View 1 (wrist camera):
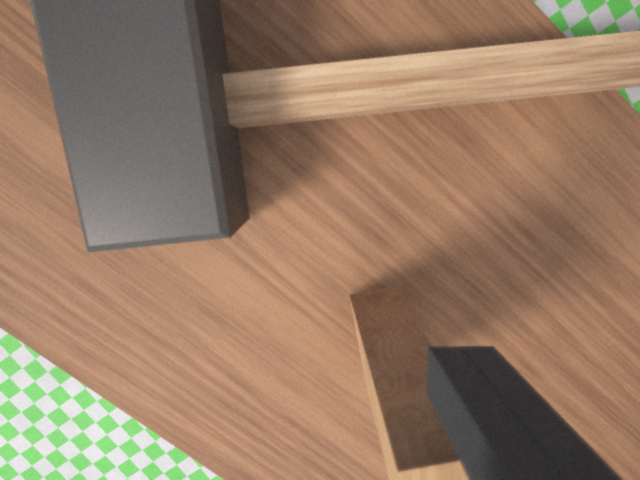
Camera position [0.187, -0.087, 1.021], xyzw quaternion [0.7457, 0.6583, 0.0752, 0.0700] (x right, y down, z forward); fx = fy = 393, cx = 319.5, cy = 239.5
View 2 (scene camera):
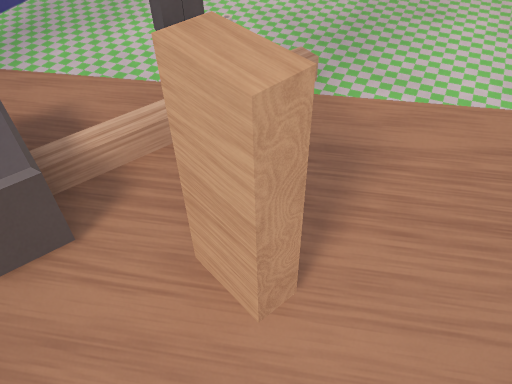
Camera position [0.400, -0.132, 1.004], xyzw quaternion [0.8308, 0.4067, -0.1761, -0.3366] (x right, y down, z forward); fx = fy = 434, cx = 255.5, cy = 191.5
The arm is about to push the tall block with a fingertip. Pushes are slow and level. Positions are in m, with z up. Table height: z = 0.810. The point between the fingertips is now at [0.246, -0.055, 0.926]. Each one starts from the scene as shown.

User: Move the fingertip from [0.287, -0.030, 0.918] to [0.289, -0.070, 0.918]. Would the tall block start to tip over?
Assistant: Yes

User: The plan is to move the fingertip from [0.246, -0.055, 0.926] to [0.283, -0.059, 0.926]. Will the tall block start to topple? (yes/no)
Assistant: yes
